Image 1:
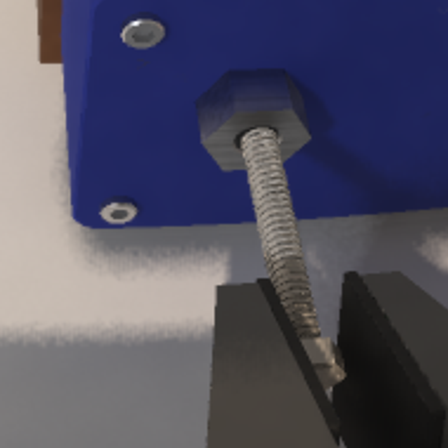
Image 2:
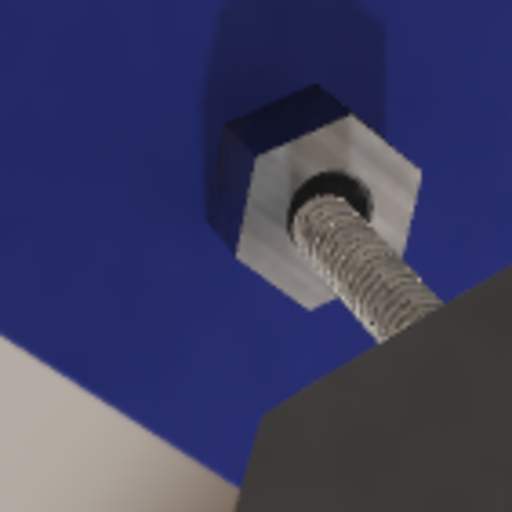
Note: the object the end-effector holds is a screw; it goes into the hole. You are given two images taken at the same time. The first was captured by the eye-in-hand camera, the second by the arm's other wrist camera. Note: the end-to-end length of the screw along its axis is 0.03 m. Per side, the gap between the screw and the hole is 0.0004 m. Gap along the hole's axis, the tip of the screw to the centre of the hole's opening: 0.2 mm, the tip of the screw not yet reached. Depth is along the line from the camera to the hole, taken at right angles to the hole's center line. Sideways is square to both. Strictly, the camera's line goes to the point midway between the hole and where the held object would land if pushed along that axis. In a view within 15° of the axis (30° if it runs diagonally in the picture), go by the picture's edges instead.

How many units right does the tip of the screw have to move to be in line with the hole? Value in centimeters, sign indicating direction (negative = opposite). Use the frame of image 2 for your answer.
0.1
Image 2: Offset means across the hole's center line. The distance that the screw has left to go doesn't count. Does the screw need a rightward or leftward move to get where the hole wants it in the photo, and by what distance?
Rightward, 1 mm
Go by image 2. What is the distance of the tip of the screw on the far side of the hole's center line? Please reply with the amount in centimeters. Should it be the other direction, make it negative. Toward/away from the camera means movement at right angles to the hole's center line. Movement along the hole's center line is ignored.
0.0
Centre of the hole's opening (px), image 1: (257, 141)
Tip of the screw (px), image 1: (258, 138)
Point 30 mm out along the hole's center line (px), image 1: (303, 384)
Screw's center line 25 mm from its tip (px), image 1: (300, 335)
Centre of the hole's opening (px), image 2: (329, 214)
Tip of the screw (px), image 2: (322, 224)
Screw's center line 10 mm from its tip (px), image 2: (384, 293)
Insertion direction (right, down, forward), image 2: [-0.39, -0.43, 0.82]
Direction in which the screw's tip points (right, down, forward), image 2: [-0.37, -0.44, 0.82]
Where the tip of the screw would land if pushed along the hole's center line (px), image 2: (321, 223)
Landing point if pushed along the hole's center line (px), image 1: (258, 137)
